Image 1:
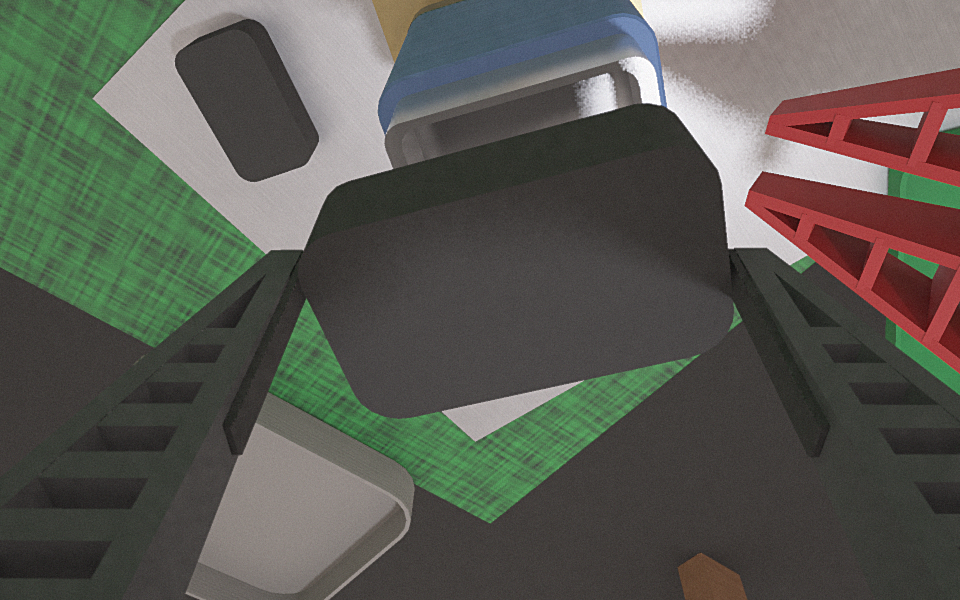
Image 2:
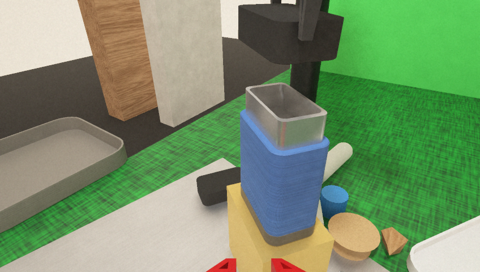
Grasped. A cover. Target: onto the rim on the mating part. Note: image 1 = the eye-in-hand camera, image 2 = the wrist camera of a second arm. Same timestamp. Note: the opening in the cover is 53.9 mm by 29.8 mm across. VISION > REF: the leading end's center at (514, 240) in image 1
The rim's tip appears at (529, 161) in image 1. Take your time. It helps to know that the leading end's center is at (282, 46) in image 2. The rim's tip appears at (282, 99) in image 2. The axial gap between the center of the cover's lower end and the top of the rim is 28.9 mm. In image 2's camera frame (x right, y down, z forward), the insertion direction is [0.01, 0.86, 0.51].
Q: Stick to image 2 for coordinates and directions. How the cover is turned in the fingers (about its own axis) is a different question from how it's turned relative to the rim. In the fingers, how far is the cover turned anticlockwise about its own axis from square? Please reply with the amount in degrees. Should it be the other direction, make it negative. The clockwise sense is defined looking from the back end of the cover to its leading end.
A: 14
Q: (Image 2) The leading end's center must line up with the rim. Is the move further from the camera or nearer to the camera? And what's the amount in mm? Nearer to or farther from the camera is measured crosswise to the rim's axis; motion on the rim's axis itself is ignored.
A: Nearer, 3.1 mm
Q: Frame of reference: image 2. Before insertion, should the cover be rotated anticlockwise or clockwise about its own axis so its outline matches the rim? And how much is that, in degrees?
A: Anticlockwise, 1°
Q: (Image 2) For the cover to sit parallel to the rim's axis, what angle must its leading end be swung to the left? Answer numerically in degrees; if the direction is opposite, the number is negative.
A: -1
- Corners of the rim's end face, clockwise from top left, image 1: (377, 129), (652, 50), (674, 191), (426, 253)
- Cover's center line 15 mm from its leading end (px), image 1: (519, 289)
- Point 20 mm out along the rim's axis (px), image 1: (533, 207)
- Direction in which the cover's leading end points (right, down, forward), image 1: [-0.01, -0.55, 0.84]
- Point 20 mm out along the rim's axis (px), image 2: (284, 65)
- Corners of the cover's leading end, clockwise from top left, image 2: (235, 37), (286, 33), (342, 59), (275, 66)
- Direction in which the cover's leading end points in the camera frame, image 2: [-0.01, 0.85, 0.53]
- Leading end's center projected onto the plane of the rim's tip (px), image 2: (278, 96)
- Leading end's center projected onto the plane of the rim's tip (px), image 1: (511, 168)
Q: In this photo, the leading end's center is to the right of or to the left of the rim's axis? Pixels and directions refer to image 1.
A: Left
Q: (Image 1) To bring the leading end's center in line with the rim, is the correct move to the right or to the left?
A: Right
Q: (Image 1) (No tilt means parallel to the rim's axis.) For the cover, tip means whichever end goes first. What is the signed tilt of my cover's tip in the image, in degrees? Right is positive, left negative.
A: -2°
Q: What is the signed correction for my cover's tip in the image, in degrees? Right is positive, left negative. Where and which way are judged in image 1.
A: 2°
